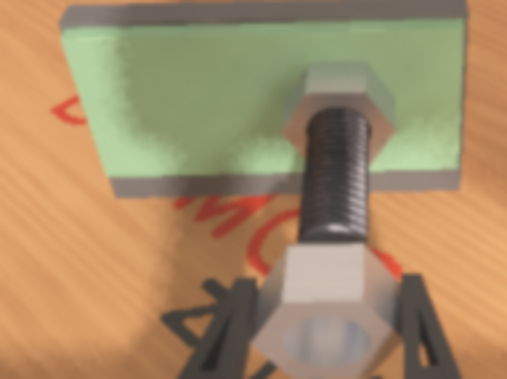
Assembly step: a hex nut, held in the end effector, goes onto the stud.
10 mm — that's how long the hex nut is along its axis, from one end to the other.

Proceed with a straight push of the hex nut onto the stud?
Yes. It's lined up and straight, so push it straight on.

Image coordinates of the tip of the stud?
[331, 251]

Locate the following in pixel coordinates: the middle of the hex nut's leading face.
[330, 284]

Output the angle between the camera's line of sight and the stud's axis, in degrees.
50°

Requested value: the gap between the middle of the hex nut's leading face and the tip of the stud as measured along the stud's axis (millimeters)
6.4 mm

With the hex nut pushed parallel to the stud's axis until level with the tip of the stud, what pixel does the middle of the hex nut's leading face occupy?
[332, 252]

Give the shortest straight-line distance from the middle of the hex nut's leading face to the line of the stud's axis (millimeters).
0.2 mm
